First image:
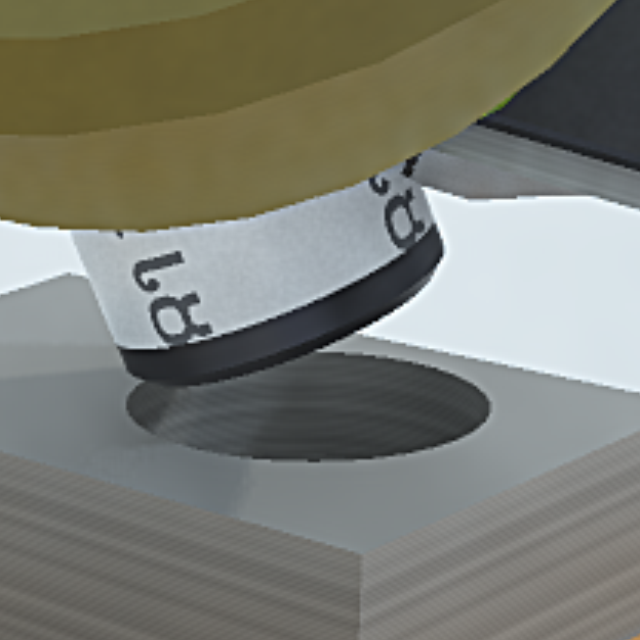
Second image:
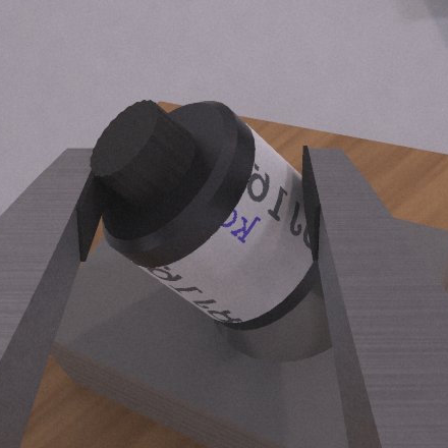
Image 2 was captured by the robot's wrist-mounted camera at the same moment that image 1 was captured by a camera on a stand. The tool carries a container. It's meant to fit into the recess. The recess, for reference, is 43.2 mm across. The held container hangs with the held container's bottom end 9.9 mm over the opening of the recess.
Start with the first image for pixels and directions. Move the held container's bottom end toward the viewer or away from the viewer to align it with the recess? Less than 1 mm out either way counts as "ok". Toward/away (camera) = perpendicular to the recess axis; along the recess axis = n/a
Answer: Toward
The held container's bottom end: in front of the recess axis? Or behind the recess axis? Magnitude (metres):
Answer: Behind, 0.0018 m
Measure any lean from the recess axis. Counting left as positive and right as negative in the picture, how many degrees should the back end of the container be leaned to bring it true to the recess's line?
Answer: -22°
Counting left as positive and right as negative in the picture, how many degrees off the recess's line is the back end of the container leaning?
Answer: 22°
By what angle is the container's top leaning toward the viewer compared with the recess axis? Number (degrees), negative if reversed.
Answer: -1
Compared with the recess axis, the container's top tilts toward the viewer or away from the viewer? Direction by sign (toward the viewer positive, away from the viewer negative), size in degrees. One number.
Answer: -1
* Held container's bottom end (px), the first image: (288, 321)
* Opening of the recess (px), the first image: (305, 403)
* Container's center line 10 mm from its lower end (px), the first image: (258, 248)
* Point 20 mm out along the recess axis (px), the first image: (310, 246)
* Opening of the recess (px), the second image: (290, 283)
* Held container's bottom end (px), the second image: (271, 257)
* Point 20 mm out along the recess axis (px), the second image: (270, 234)
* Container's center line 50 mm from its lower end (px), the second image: (133, 144)
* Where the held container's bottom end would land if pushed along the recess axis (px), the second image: (281, 280)
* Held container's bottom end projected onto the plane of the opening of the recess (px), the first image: (285, 398)
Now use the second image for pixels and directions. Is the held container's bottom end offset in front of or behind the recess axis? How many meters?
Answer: Behind, 0.0021 m
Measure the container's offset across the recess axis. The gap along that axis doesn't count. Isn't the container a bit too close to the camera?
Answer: No
